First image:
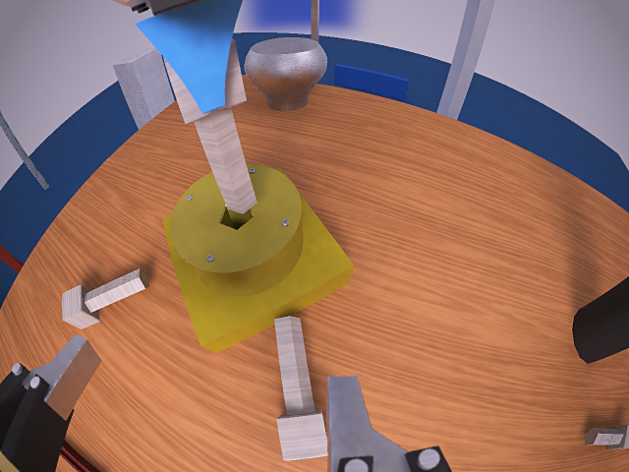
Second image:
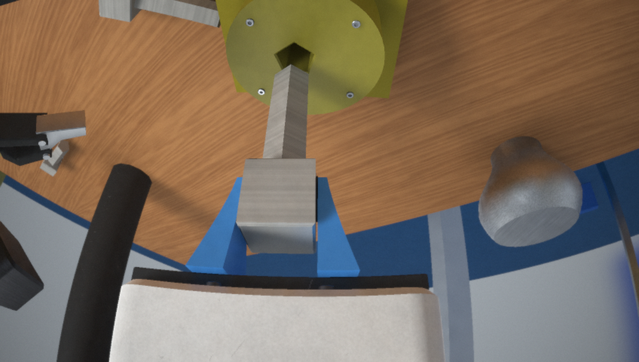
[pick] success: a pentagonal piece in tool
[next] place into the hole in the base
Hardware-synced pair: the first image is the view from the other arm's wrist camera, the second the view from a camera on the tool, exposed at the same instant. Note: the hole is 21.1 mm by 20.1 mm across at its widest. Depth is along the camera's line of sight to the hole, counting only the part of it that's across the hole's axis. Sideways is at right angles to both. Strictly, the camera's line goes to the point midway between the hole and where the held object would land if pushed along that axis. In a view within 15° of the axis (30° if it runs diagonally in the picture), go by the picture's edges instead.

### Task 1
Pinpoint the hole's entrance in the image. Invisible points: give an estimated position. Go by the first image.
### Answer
(236, 214)
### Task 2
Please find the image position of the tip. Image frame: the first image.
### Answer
(242, 202)
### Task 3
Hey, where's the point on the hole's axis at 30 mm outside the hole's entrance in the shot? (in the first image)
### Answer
(224, 180)
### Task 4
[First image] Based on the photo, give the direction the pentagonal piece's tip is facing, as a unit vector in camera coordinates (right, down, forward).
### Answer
[0.04, 0.61, 0.79]
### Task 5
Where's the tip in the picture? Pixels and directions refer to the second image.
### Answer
(292, 78)
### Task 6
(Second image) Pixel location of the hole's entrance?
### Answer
(295, 59)
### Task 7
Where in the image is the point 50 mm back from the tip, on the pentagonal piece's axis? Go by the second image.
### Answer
(285, 148)
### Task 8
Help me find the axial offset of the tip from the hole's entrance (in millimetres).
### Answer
9 mm
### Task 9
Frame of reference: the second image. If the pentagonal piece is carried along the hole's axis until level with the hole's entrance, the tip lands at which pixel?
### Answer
(294, 68)
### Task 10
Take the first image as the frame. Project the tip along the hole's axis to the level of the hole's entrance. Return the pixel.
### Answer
(245, 211)
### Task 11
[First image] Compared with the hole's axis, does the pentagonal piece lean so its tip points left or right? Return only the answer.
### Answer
Right
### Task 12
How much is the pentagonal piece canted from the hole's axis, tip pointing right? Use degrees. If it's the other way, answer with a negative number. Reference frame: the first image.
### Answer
2
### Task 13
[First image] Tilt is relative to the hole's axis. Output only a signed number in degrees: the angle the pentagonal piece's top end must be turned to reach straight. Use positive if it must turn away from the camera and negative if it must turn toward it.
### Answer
-4
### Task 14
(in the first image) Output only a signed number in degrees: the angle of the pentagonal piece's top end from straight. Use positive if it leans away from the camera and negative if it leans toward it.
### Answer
4
